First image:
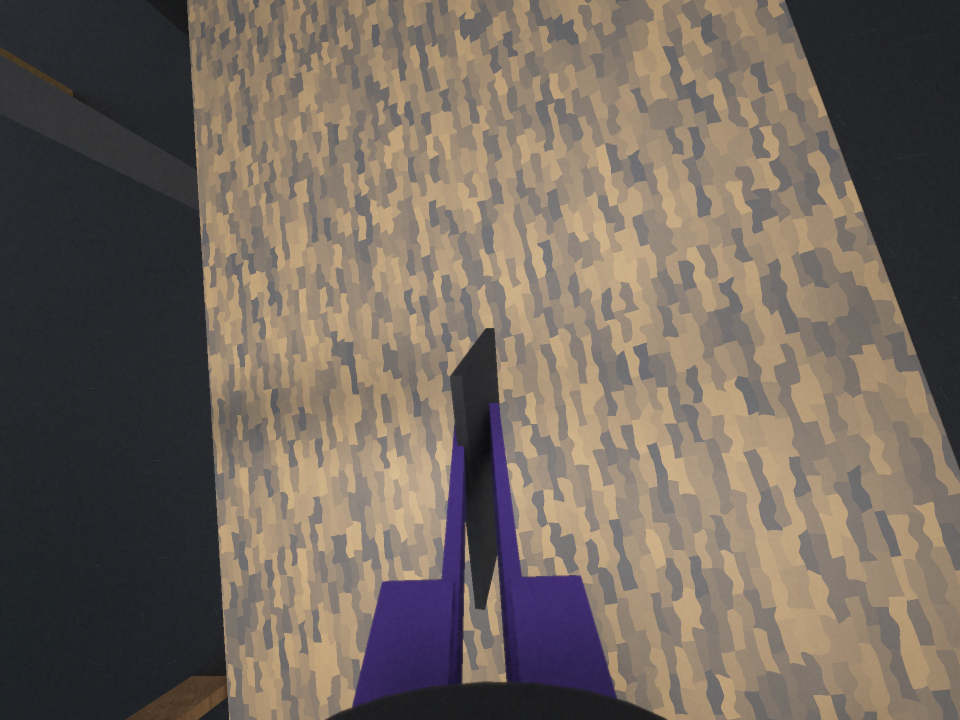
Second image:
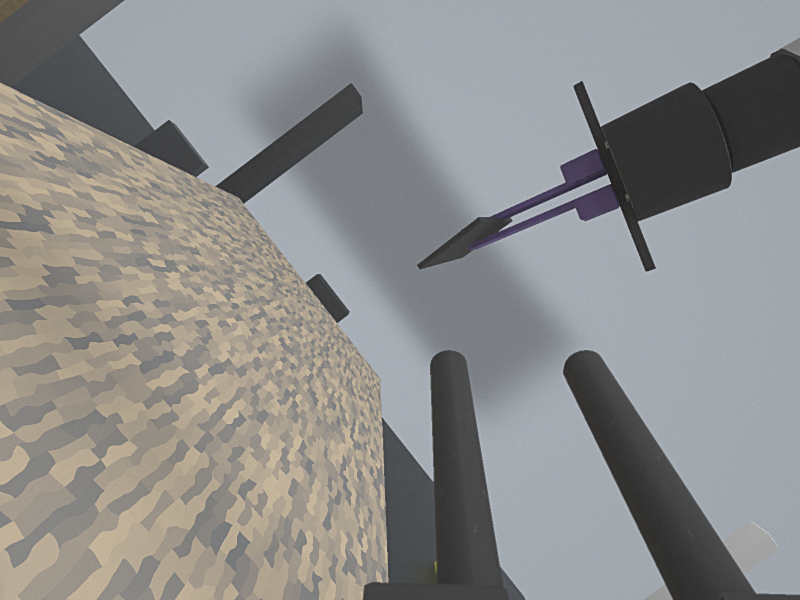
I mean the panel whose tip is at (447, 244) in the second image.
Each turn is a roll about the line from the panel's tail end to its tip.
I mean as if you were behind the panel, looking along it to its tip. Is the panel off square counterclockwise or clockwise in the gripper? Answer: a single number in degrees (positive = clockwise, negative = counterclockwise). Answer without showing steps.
14

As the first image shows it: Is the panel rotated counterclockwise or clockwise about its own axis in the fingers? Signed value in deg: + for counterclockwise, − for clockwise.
-14

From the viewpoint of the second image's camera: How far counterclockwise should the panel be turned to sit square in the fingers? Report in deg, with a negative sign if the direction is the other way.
-14
